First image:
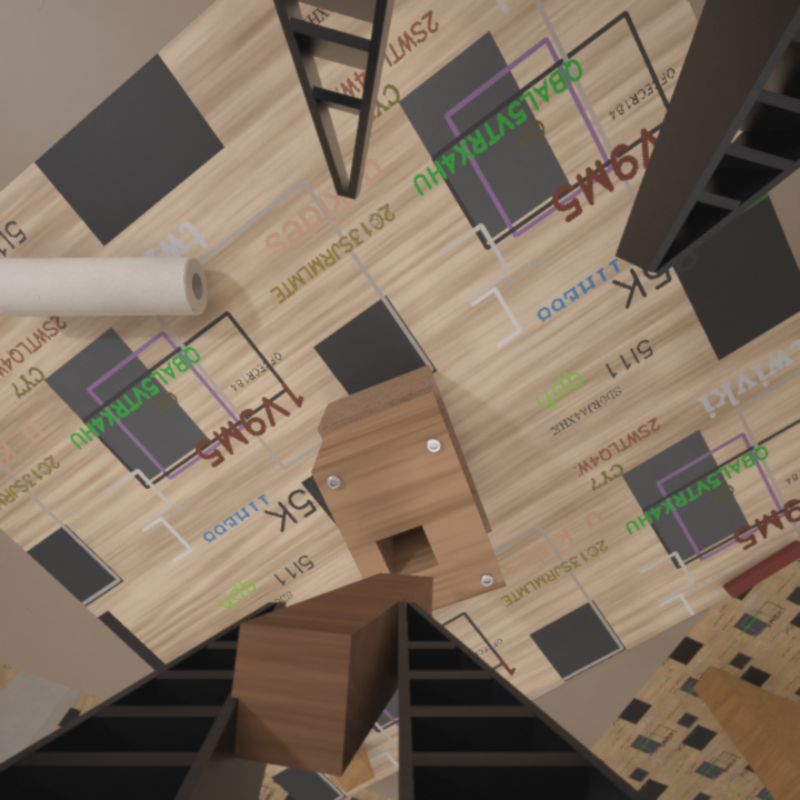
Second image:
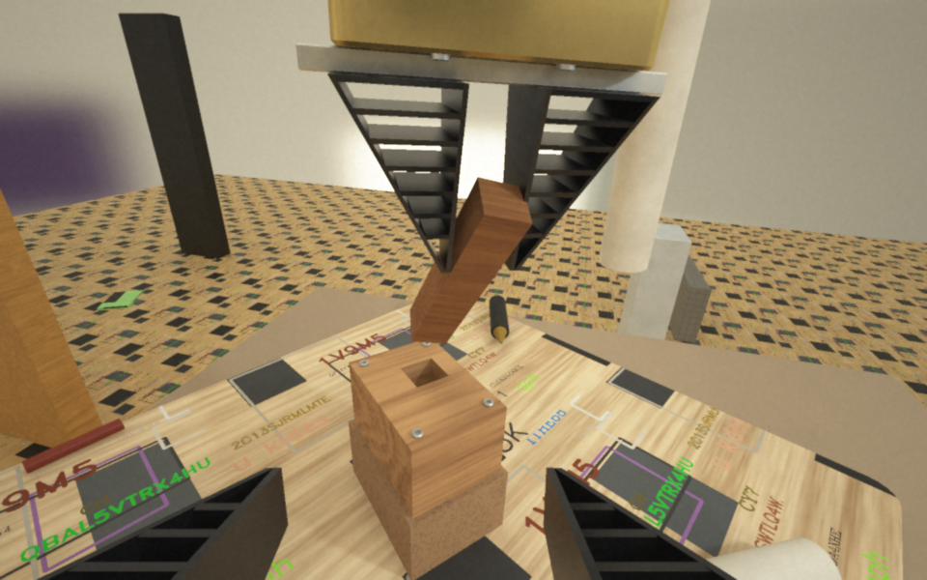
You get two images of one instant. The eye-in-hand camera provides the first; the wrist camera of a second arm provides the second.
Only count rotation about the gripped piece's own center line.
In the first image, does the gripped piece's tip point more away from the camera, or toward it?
Away
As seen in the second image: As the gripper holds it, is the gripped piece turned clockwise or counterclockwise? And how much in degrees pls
3° clockwise
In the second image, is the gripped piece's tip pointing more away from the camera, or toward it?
Away
